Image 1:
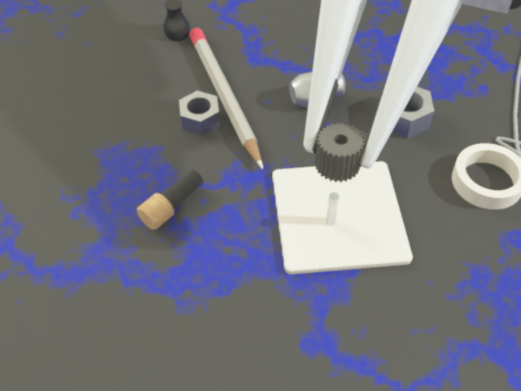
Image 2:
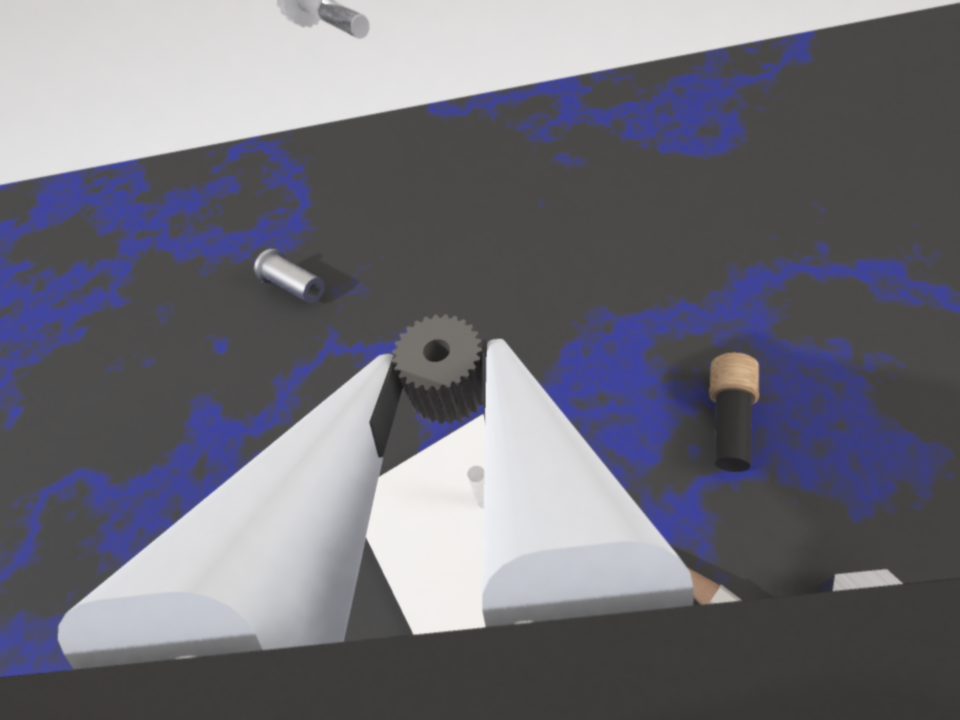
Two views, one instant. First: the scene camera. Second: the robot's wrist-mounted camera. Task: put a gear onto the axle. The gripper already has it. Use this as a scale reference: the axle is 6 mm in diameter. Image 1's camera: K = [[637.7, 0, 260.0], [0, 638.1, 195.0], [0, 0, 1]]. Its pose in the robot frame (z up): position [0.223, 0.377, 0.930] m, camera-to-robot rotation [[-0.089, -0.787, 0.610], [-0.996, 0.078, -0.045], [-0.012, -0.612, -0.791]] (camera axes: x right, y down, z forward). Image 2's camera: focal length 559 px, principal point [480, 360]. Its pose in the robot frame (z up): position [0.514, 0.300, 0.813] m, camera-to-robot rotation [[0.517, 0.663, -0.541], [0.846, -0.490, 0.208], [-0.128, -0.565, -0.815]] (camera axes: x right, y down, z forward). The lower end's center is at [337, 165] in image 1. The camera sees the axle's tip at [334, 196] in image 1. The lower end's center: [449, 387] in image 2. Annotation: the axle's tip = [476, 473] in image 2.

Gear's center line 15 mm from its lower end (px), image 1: [340, 145]
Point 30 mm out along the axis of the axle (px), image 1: [338, 161]
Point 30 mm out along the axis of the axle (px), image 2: [461, 431]
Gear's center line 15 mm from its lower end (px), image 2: [439, 358]
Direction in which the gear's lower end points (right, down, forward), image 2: [0.12, 0.54, 0.83]
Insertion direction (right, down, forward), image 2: [0.13, 0.57, 0.81]
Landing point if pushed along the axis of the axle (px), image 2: [468, 447]
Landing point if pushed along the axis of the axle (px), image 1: [331, 210]

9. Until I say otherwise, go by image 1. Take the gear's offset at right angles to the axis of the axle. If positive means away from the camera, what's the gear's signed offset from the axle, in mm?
-9.9 mm

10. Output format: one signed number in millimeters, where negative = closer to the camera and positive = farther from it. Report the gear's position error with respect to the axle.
-9.9

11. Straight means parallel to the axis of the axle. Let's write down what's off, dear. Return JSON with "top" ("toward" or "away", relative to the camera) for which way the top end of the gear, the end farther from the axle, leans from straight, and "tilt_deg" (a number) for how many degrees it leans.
{"top": "away", "tilt_deg": 2}

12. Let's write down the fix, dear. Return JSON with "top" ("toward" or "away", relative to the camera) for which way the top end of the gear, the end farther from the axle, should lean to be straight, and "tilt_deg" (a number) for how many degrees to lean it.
{"top": "toward", "tilt_deg": 2}

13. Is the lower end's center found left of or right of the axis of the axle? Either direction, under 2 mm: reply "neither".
neither

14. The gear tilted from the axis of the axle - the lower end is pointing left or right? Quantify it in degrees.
0 degrees
